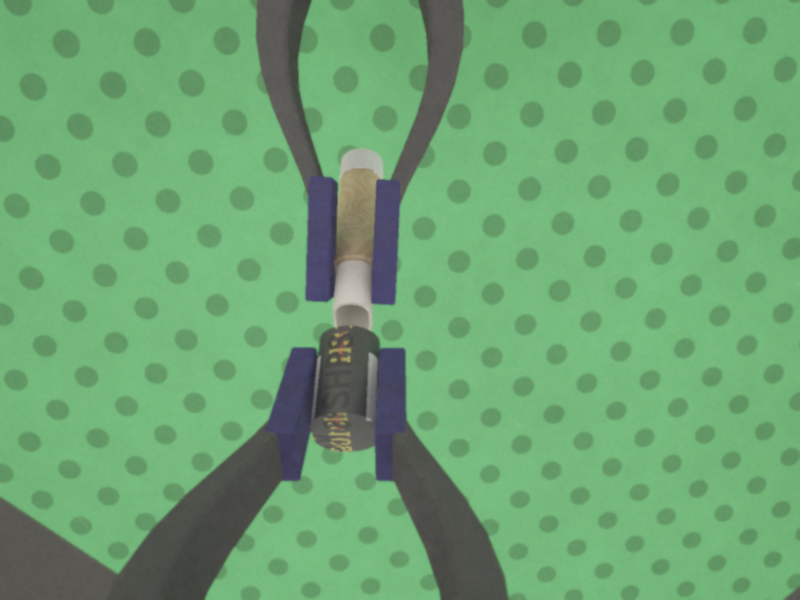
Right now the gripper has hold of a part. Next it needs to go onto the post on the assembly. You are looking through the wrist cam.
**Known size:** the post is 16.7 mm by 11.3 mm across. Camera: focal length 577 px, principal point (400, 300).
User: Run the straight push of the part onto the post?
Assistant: Yes. It's lined up and straight, so push it straight on.

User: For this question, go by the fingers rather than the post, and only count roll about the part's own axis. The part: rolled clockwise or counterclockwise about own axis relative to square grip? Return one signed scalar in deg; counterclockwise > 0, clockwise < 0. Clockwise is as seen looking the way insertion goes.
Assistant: 0

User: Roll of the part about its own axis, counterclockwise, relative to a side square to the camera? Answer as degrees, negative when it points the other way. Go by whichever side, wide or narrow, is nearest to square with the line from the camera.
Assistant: 6
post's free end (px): (352, 319)
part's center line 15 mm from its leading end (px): (347, 394)
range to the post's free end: 17.3 cm
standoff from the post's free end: 10.1 mm
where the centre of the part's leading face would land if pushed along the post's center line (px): (352, 319)
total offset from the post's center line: 0.0 mm
